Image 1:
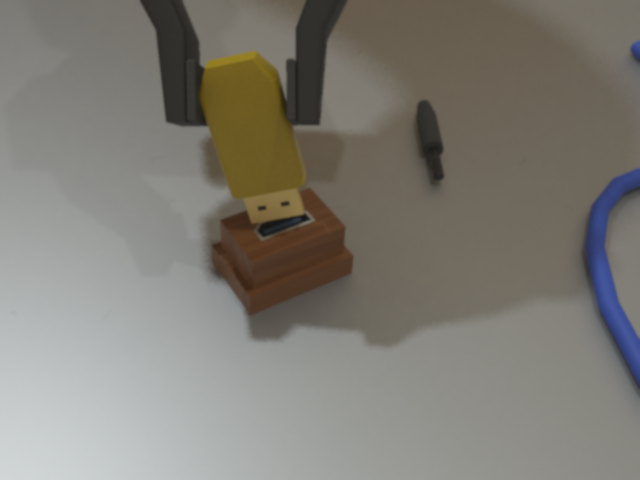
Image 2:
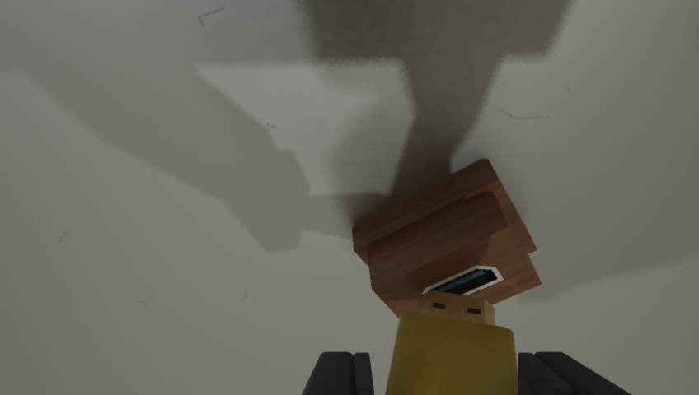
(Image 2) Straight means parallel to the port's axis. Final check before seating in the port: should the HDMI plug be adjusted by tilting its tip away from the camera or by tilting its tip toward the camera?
It should be adjusted by tilting its tip 14° toward the camera.
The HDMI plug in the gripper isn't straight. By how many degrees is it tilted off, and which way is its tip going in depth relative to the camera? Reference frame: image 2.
14°, tip away from the camera
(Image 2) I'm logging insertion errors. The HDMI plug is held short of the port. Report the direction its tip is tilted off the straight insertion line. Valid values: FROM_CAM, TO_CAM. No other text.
FROM_CAM
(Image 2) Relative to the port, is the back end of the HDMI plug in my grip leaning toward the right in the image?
No
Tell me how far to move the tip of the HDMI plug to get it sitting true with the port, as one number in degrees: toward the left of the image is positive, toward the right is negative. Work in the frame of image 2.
12°
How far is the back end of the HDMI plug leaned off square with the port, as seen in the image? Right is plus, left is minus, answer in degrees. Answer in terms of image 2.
-12°
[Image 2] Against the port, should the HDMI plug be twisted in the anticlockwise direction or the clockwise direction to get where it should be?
anticlockwise
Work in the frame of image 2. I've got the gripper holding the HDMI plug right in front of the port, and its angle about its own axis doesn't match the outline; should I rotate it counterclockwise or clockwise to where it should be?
Rotate it 32° counterclockwise.
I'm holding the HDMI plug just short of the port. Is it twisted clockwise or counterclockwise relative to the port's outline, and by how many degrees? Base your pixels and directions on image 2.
Clockwise, 32 degrees.
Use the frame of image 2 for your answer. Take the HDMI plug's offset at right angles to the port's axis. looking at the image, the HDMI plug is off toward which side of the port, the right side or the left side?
the left side
